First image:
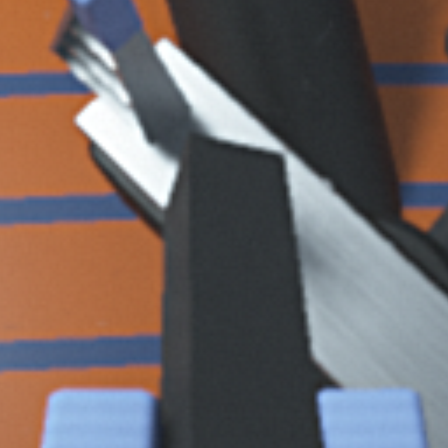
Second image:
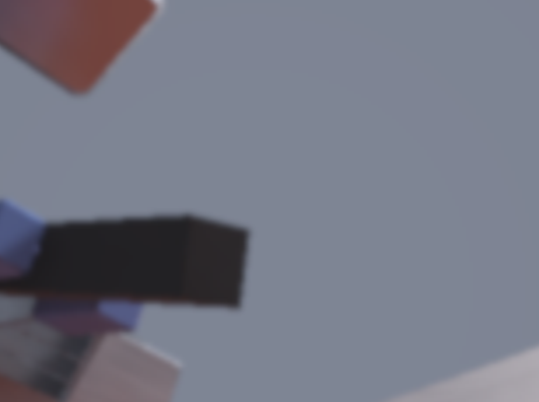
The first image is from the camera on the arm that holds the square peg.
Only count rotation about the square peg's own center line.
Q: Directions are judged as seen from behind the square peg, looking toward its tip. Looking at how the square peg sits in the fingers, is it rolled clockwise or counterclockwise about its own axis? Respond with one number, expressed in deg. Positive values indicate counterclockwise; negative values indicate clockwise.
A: -17
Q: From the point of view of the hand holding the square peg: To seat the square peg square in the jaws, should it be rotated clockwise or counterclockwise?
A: Counterclockwise
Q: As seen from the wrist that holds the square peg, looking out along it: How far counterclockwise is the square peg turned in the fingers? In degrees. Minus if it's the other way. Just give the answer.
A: -17
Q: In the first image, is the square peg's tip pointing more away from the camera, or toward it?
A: Away
